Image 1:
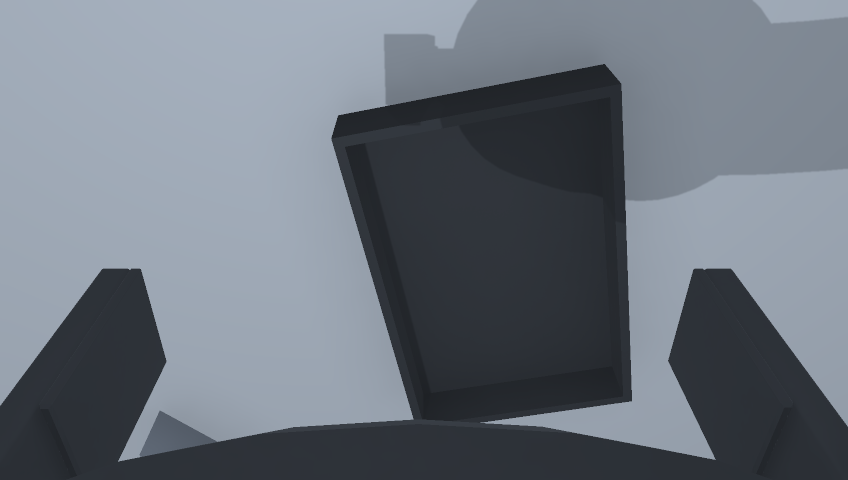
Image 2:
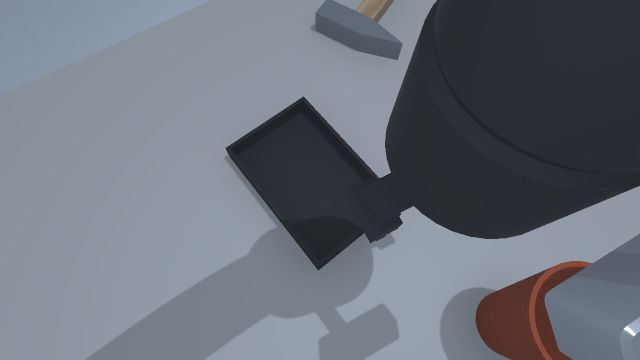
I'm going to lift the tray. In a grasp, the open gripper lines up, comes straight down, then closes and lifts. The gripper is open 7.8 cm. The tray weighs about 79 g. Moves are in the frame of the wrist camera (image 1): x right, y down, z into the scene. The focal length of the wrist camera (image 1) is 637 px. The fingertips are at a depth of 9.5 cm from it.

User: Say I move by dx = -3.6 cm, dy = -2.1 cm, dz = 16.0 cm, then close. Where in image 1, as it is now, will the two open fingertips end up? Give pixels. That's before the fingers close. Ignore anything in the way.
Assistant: (235, 214) and (430, 214)

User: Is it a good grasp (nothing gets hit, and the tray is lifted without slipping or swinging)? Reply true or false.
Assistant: true

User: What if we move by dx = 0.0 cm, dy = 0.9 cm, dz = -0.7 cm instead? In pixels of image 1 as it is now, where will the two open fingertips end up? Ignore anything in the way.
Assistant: (133, 386) and (700, 385)

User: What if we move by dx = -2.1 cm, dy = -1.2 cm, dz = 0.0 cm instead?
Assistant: (12, 235) and (537, 235)

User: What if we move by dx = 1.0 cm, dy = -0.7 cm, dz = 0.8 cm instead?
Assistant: (238, 268) and (719, 268)

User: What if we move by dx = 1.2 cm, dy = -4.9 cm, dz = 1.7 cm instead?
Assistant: (265, 26) and (708, 28)

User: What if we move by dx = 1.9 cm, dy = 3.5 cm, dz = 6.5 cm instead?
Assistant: (340, 423) and (649, 422)
